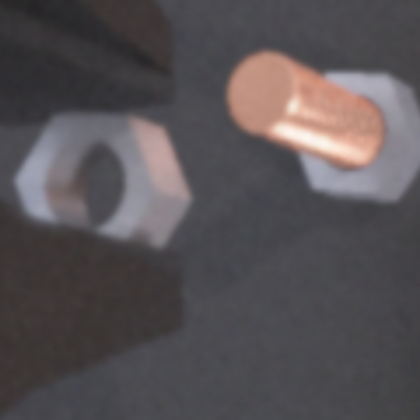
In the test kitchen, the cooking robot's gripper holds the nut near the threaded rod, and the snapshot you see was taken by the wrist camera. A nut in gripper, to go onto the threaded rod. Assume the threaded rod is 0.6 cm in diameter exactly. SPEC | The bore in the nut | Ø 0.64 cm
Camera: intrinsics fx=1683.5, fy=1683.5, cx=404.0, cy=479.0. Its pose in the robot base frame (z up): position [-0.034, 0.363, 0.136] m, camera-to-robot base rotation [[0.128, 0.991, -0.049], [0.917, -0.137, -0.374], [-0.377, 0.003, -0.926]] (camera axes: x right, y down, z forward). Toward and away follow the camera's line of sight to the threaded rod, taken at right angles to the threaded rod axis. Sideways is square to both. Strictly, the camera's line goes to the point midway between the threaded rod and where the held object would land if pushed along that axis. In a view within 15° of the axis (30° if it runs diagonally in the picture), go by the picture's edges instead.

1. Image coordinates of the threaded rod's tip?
[261, 91]

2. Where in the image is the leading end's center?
[123, 196]

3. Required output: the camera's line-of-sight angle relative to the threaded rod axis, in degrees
30

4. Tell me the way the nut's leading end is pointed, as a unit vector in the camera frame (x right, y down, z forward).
[0.35, -0.01, 0.94]

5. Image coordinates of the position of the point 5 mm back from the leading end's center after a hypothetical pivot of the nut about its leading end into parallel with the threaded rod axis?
[84, 185]

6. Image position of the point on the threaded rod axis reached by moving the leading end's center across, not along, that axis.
[203, 64]

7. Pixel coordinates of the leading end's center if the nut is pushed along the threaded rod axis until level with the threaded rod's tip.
[186, 214]

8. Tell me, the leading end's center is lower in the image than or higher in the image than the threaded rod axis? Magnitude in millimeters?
10 mm lower

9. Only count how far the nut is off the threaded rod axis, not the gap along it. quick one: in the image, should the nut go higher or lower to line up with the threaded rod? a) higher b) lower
a

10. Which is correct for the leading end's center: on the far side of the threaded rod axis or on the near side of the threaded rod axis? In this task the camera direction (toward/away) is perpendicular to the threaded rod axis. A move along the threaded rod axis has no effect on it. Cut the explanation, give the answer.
Far side

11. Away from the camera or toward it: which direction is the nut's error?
Away from the camera.

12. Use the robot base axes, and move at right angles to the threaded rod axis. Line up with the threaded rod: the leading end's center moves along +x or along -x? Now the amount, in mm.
8 mm -x

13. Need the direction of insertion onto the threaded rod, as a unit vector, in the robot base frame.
[0.00, 0.00, -1.00]

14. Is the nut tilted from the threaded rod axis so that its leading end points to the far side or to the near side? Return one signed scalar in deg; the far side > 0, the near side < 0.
1

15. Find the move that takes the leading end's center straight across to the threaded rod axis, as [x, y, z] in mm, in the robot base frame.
[-7.7, 7.5, 0.0]
